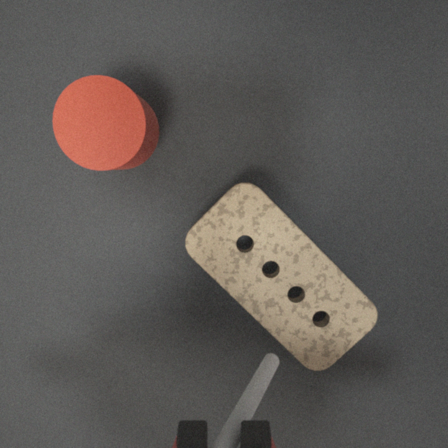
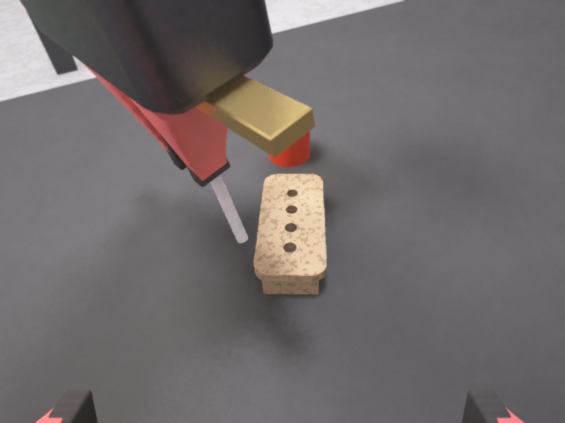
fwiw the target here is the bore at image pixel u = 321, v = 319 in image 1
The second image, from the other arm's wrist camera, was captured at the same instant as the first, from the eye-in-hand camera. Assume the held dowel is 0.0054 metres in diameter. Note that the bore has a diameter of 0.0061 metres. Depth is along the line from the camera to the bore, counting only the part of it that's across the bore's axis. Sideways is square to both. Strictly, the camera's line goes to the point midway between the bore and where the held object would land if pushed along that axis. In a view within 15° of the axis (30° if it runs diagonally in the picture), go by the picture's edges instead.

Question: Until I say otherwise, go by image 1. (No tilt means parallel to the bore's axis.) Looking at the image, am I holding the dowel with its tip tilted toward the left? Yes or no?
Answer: No
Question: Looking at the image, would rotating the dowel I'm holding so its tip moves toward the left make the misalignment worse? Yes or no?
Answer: No
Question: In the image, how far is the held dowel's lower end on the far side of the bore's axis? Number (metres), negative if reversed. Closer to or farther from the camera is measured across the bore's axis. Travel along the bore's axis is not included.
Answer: 0.0062
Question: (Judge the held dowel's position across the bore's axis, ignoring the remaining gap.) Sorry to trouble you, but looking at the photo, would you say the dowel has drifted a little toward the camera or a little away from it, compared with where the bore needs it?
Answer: away
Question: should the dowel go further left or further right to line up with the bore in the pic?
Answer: further right
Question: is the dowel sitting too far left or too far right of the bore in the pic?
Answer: too far left
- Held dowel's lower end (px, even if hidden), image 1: [272, 359]
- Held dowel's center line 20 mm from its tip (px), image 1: [255, 391]
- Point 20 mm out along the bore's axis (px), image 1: [337, 344]
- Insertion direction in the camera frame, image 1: [0.00, -0.15, 0.99]
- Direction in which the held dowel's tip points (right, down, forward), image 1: [0.37, -0.16, 0.92]
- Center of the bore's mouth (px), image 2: [290, 247]
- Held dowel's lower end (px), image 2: [243, 240]
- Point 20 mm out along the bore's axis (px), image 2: [288, 217]
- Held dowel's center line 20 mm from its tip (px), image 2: [227, 204]
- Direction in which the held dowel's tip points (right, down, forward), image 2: [0.31, 0.84, 0.45]
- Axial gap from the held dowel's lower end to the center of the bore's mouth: 0.0023 m
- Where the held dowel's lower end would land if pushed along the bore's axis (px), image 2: [243, 243]
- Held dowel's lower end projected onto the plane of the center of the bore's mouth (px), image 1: [271, 356]
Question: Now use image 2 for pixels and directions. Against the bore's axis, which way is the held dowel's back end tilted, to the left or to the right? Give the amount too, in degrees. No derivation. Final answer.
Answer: Left, 13.5°
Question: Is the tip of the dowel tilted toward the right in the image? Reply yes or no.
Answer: yes
